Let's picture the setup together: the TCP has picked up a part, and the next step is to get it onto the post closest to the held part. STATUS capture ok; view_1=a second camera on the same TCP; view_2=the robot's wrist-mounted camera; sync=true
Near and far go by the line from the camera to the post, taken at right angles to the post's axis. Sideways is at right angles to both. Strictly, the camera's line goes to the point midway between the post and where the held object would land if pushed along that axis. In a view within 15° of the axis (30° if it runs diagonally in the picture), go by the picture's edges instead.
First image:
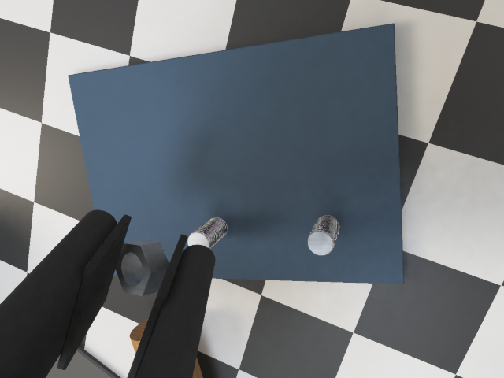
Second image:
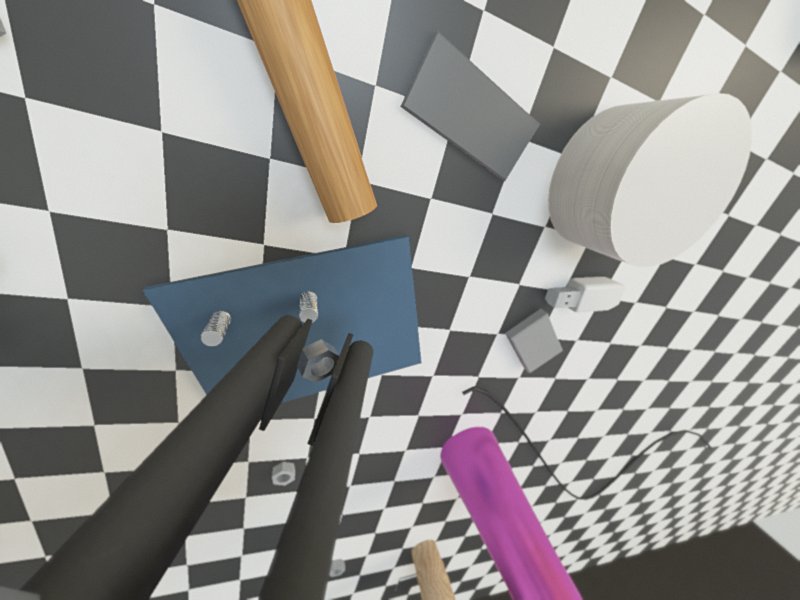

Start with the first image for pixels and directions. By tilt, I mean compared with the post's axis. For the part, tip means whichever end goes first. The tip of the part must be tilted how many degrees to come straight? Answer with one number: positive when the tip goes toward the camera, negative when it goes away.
-10°

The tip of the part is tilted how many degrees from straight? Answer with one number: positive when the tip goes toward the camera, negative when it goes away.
+10°

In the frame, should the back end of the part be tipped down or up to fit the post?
down

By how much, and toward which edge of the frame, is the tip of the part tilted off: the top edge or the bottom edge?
19° toward the bottom edge

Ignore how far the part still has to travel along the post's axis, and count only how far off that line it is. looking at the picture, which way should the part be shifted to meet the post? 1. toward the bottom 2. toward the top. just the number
1

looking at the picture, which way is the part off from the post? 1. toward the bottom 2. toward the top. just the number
2

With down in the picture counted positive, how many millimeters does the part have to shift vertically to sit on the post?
3 mm
